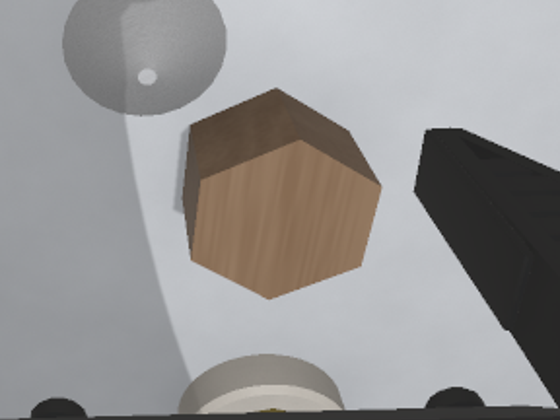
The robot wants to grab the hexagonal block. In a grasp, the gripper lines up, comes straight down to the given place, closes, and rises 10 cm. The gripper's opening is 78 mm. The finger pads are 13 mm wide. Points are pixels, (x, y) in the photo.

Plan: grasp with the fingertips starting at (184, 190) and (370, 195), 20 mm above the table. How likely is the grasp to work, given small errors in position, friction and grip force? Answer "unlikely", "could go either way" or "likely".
likely
